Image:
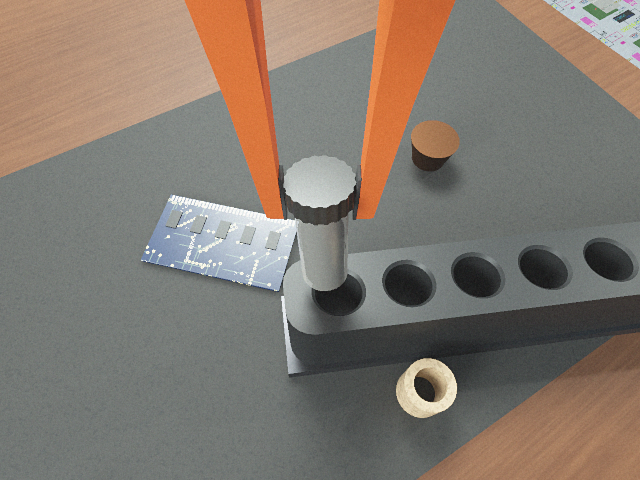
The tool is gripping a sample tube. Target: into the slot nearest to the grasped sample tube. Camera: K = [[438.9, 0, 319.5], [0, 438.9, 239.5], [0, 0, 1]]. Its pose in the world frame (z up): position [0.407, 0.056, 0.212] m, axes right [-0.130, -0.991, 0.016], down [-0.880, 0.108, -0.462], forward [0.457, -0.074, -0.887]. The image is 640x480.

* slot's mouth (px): (338, 290)
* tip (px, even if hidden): (324, 272)
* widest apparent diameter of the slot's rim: 48 px
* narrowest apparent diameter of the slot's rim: 42 px
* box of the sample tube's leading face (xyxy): [304, 256, 345, 290]
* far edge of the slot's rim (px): (339, 270)
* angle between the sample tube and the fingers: 10 degrees
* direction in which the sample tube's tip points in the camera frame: [0.04, 0.60, 0.80]
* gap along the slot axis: 11.0 mm
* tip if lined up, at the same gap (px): (339, 277)
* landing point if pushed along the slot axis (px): (324, 285)
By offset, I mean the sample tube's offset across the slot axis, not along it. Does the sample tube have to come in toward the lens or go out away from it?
in
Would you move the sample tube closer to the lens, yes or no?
Yes
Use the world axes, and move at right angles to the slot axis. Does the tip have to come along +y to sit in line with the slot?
no
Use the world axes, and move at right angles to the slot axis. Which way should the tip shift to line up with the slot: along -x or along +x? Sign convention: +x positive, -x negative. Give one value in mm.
-3.1
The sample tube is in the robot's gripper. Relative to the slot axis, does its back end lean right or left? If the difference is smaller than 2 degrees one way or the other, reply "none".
left
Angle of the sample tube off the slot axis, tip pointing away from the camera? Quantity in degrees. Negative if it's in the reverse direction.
-3
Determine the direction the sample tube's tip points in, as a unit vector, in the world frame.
[-0.17, -0.04, -0.98]
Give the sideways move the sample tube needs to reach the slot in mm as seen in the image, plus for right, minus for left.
+6.0 mm
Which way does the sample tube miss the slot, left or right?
left
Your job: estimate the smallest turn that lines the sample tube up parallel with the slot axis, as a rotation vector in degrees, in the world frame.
[2, -3, 0]
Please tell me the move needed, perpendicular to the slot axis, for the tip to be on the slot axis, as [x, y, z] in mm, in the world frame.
[-3.1, -5.5, 0.4]
